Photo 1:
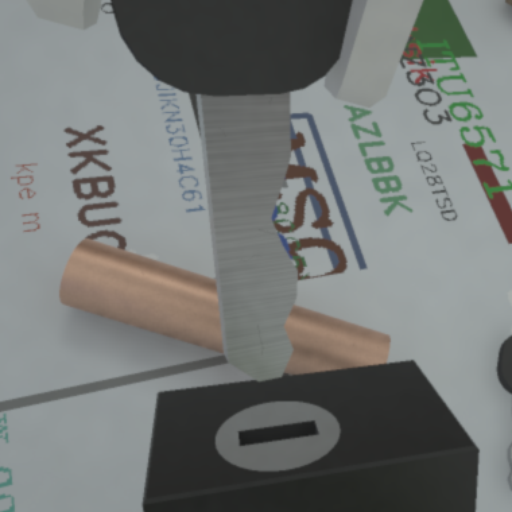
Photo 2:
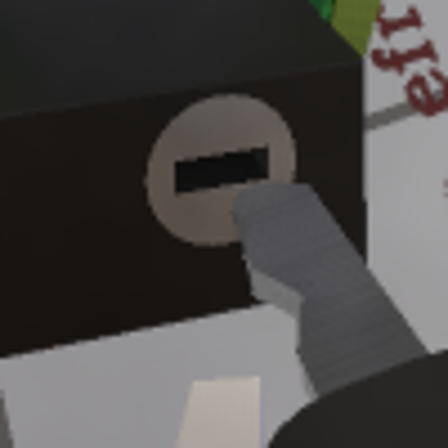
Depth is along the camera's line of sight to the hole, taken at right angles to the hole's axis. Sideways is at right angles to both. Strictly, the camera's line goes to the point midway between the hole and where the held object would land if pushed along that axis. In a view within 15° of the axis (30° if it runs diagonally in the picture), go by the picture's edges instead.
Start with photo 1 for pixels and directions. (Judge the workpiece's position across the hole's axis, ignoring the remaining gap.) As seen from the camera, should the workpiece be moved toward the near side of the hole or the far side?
far
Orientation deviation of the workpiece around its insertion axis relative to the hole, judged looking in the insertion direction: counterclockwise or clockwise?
counterclockwise
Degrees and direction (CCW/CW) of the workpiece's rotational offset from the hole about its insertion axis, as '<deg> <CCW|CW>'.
9 CCW
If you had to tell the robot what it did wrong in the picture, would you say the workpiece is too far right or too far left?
I'd say it's too far left.
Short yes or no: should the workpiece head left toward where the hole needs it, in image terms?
No
